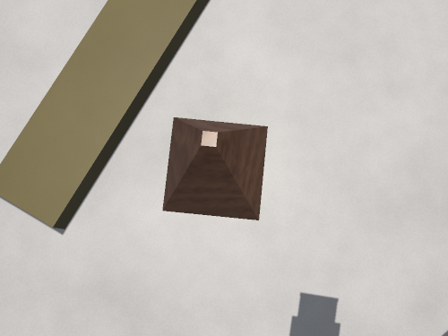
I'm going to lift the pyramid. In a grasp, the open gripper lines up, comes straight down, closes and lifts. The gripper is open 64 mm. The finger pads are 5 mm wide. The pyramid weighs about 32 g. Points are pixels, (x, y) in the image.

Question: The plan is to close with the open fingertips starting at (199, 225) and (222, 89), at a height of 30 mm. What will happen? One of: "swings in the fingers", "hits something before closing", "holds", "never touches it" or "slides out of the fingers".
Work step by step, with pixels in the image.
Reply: Way in: clear.
The fingers overlap it by 24 mm from their tips.
Width at the pads: 25 mm
Once gripped, the pads press on it about 25° from head-on.
Weight: about 32 g
Center of mass: (214, 161), 1 mm horizontally from the middle of where it's gripped
The pads can hold that.
Answer: holds
